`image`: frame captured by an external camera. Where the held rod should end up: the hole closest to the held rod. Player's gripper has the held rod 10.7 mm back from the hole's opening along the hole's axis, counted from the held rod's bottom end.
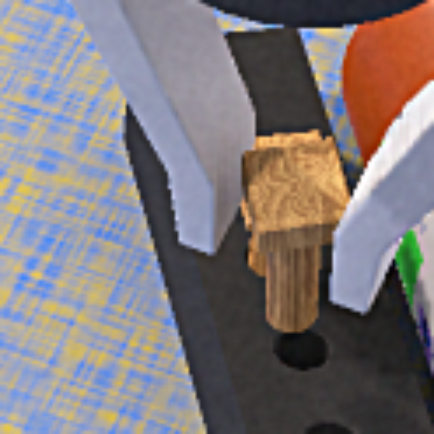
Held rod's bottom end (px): [291, 310]
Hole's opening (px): [302, 348]
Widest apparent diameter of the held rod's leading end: 52 px
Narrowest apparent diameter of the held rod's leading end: 44 px
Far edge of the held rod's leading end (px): [293, 288]
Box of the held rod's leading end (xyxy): [265, 288, 316, 332]
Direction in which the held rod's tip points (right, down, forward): [0.09, 0.58, 0.81]
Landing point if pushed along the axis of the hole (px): [284, 354]
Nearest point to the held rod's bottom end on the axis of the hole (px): [308, 304]
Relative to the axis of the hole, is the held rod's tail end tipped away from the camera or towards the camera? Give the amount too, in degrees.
Towards, 12 deg
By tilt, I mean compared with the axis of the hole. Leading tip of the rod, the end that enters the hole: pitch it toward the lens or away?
Toward the lens
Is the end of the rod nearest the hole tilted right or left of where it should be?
right
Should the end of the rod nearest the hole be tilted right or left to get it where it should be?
left
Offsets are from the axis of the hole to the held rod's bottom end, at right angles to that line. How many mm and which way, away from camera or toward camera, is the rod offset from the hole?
1.9 mm toward the camera.
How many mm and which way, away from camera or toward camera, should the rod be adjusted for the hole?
1.9 mm away from the camera.
